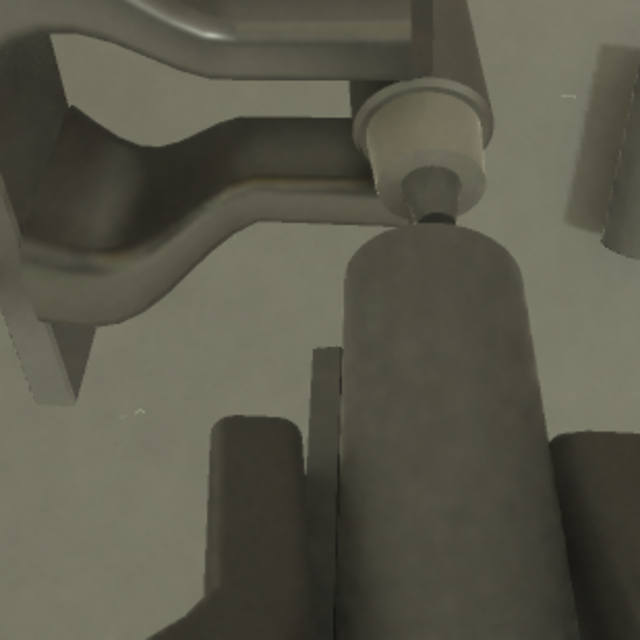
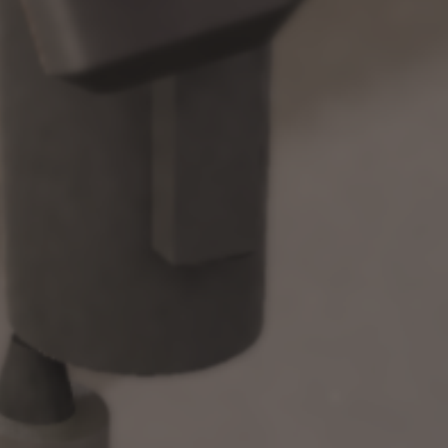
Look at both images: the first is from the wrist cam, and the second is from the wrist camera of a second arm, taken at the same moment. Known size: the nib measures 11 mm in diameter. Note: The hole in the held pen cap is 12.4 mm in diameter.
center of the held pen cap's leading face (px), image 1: (431, 283)
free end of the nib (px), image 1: (436, 224)
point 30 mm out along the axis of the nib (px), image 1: (485, 548)
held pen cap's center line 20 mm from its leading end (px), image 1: (443, 472)
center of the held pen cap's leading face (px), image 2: (130, 314)
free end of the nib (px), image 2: (36, 338)
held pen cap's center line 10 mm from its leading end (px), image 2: (129, 171)
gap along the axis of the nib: 2.0 mm
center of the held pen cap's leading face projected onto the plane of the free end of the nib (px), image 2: (128, 342)
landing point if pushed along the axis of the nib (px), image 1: (429, 267)
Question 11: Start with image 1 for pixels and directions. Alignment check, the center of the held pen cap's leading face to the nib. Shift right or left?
right
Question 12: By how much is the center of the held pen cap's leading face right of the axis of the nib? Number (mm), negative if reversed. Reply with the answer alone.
-1.2
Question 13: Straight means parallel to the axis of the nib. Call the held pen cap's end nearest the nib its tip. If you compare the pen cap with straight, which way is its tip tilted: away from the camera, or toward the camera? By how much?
Away from the camera, 5 degrees
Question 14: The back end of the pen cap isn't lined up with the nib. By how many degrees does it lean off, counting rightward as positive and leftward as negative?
-3°
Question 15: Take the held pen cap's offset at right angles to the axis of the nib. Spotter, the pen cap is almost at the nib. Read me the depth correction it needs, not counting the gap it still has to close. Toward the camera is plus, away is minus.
+5.8 mm
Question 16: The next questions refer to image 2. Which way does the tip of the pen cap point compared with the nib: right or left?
Right
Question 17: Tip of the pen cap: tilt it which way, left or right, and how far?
4° to the left
